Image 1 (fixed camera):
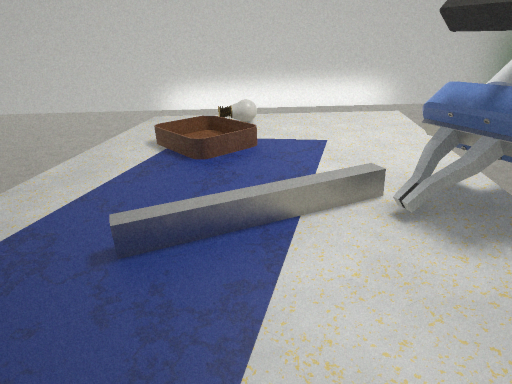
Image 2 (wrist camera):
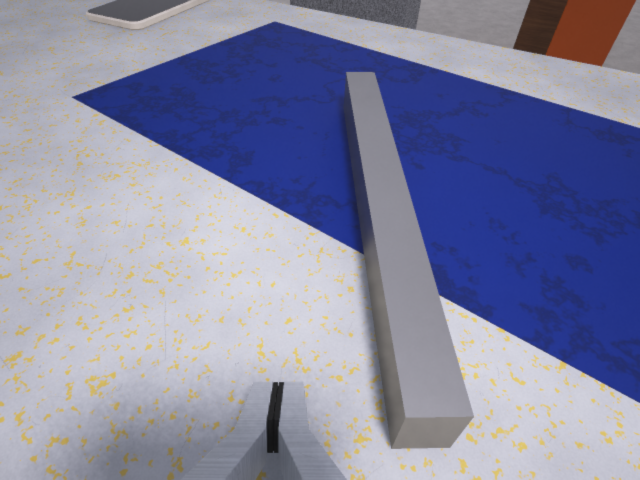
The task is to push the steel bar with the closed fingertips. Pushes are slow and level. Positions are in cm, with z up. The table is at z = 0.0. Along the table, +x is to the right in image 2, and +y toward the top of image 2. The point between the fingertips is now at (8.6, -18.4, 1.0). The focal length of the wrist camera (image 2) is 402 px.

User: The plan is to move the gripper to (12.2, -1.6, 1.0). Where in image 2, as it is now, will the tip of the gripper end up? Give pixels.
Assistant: (352, 141)

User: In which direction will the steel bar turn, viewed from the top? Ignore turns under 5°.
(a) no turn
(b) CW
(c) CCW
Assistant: a

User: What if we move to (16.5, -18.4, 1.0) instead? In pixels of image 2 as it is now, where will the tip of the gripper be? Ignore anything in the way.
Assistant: (501, 399)
